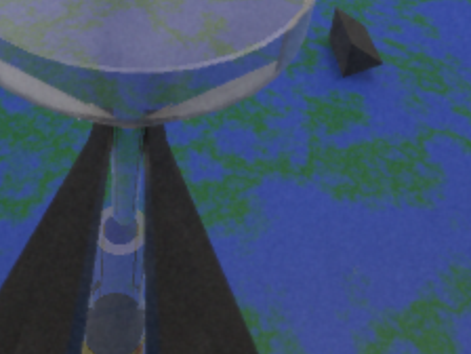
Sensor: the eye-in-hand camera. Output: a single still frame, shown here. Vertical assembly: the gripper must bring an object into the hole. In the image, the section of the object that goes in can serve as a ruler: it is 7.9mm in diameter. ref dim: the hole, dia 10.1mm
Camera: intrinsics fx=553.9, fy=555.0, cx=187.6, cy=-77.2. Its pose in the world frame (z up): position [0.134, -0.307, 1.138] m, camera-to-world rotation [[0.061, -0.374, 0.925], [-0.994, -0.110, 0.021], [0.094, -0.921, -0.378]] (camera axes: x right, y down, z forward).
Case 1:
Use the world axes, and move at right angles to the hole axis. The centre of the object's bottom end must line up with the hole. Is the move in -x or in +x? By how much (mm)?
+x, 8.7 mm

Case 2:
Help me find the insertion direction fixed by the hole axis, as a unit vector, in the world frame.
[0.00, 0.00, -1.00]
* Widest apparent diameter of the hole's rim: 36 px
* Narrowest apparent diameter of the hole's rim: 31 px
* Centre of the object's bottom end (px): [124, 212]
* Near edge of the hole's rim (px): [119, 244]

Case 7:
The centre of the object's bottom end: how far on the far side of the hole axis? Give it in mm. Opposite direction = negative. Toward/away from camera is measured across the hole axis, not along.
-8.8

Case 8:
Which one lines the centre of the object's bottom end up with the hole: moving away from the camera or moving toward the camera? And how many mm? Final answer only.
Away, 8.8 mm
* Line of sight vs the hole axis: 39°
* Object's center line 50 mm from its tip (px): [131, 78]
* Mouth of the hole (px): [120, 228]
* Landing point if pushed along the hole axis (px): [121, 258]
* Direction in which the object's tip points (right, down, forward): [-0.09, 0.84, 0.54]

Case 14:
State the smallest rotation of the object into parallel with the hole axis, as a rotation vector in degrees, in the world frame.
[-1, 10, 0]

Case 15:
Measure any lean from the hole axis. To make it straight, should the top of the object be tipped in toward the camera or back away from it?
It should be tipped 10 degrees back away from the camera.

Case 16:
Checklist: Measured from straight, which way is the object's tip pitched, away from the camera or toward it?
The tip is pitched 10° away from the camera.
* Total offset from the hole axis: 8.9 mm
